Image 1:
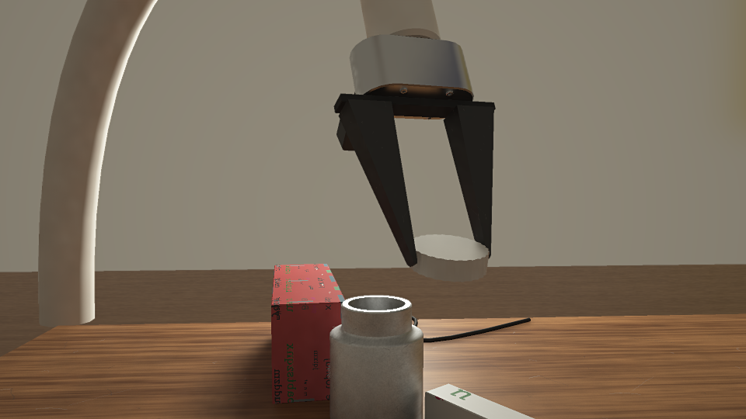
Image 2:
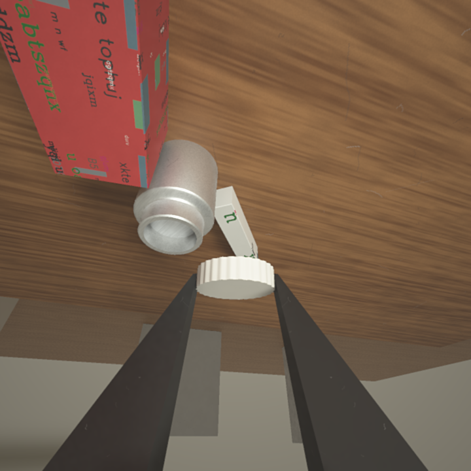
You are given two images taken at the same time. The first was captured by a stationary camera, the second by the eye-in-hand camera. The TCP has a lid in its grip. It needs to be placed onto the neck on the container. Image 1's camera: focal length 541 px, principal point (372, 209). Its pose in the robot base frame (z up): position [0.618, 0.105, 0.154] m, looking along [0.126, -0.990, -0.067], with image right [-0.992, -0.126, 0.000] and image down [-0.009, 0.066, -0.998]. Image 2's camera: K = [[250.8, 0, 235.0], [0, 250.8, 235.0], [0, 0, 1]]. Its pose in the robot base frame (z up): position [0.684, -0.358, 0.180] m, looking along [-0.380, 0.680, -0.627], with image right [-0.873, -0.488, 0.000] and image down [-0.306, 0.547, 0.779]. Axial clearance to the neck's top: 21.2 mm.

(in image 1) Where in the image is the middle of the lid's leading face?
(446, 266)

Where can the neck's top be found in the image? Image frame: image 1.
(376, 303)

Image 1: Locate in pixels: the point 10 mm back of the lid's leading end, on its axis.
(448, 251)

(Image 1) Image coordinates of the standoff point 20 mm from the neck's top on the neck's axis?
(376, 271)

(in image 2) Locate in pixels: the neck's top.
(170, 237)

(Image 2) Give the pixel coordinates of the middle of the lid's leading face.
(235, 270)

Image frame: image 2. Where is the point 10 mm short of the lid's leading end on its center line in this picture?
(235, 285)

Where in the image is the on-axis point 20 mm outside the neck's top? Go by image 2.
(165, 262)

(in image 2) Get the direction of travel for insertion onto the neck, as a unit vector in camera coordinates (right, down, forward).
[0.00, -0.78, 0.63]

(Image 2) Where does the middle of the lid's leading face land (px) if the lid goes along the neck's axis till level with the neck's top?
(235, 244)

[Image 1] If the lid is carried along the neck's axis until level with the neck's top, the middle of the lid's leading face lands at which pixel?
(446, 299)

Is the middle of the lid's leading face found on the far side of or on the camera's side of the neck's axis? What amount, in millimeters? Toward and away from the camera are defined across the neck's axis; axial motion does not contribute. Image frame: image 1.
Far side, 12.2 mm

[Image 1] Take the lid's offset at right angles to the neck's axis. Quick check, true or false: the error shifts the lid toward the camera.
False

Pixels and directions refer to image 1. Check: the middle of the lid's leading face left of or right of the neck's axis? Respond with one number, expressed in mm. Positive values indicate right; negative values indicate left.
43.3

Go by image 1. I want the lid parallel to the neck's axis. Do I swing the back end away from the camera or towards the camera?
Away

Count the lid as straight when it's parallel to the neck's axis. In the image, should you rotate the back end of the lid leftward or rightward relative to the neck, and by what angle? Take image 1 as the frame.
Leftward, 4.7°

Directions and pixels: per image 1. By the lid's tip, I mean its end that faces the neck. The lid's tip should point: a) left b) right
b

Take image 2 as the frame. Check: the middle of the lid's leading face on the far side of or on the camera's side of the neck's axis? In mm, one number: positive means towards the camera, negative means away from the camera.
-1.0

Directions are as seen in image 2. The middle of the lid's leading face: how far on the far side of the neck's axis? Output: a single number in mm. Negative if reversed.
1.0
